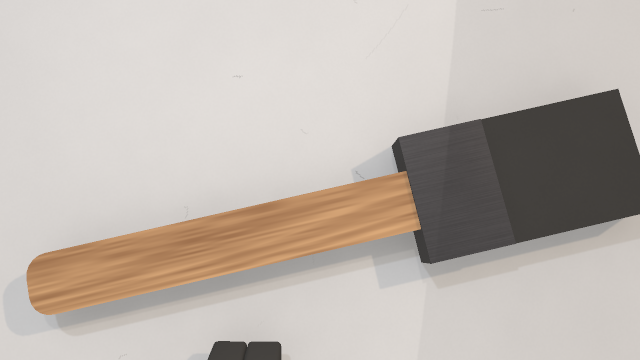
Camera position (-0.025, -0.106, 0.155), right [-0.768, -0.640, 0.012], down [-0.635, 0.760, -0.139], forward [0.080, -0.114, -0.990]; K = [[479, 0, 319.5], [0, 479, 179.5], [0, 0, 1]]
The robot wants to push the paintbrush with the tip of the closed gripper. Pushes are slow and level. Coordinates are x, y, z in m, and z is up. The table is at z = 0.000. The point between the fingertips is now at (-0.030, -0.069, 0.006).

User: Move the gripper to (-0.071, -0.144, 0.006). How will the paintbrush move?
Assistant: It slides along with almost no turn.
